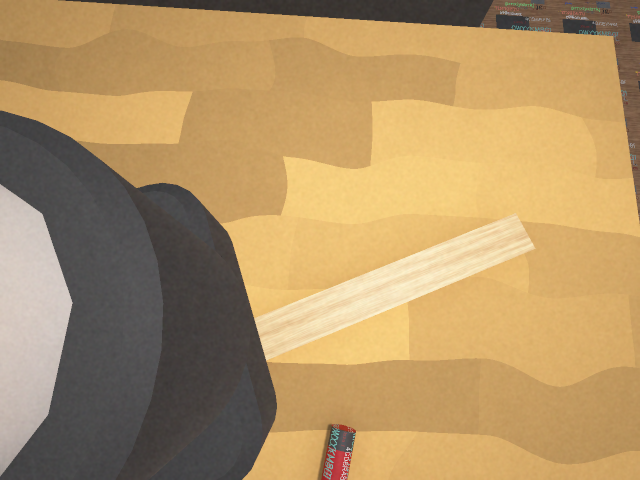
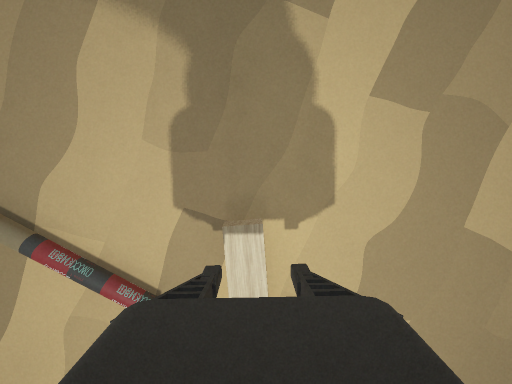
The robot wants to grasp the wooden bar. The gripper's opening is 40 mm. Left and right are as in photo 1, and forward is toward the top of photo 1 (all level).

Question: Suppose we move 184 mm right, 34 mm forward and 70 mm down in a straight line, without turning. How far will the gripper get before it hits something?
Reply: About 84 mm
